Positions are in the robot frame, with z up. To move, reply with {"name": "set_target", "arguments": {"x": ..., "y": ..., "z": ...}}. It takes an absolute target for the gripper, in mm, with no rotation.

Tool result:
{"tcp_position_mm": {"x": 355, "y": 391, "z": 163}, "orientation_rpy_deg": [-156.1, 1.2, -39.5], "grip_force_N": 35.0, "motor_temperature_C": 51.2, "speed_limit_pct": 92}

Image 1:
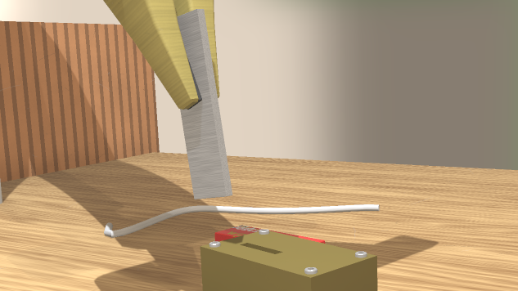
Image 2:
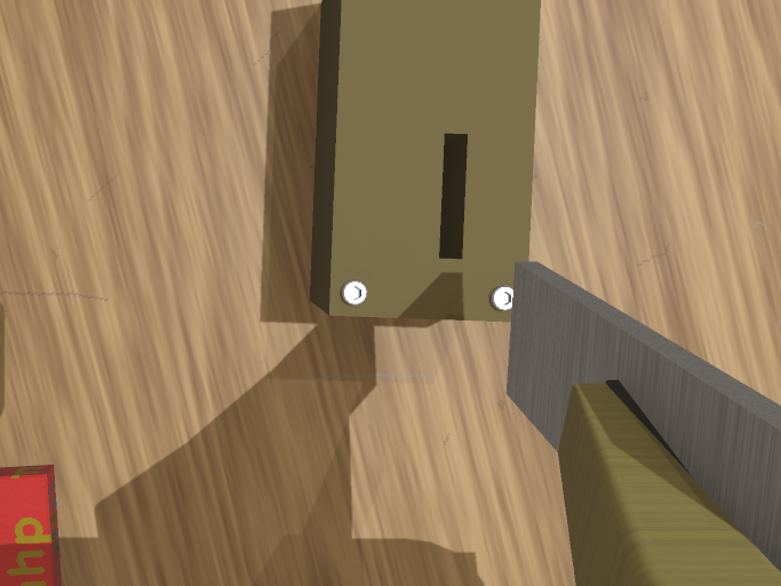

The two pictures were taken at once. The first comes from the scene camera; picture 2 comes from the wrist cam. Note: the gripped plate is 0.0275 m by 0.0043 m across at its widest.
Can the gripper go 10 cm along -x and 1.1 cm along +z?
{"name": "set_target", "arguments": {"x": 255, "y": 391, "z": 174}}
